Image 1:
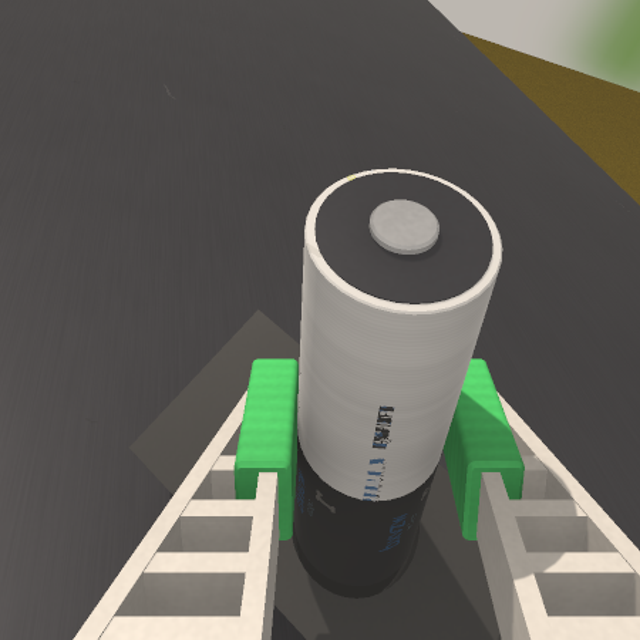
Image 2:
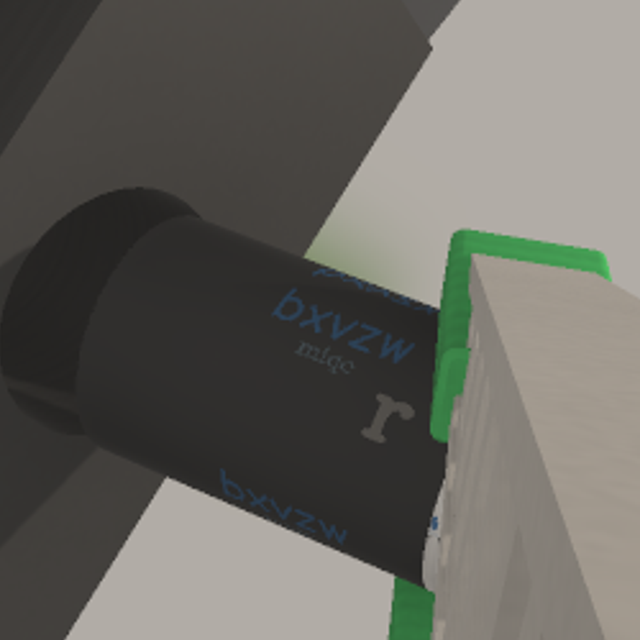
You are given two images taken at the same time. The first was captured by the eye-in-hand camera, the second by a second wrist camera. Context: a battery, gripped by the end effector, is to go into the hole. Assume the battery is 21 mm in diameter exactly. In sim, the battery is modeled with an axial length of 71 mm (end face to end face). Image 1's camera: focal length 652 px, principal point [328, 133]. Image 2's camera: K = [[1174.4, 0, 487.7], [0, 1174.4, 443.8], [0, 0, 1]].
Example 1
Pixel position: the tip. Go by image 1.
[354, 516]
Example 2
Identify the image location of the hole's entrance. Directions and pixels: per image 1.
[355, 519]
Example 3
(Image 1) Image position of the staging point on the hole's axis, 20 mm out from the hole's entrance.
[359, 503]
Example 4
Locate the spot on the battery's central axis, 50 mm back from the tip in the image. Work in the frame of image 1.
[384, 342]
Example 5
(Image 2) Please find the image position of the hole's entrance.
[118, 315]
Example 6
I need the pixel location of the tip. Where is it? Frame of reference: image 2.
[152, 334]
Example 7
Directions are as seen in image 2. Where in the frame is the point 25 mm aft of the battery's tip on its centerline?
[418, 441]
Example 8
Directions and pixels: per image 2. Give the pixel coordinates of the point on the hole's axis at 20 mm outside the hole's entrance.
[282, 412]
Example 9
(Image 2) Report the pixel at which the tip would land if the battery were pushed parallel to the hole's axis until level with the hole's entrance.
[118, 313]
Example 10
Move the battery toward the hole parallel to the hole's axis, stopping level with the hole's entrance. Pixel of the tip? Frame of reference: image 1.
[353, 519]
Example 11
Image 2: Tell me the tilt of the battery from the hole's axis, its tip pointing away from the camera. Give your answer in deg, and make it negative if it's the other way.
-14
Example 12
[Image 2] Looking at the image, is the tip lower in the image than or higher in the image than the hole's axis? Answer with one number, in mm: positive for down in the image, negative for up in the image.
-0.1
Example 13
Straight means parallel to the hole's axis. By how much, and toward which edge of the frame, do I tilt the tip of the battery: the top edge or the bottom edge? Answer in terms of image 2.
8° toward the top edge
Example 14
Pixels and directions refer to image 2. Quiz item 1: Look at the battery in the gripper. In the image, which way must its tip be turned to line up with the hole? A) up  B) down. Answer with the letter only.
A
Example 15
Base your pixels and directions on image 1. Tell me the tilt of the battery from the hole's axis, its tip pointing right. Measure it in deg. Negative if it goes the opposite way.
-3
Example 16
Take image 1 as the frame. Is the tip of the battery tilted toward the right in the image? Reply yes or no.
no
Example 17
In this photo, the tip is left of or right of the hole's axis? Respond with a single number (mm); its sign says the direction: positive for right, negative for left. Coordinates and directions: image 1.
-0.2
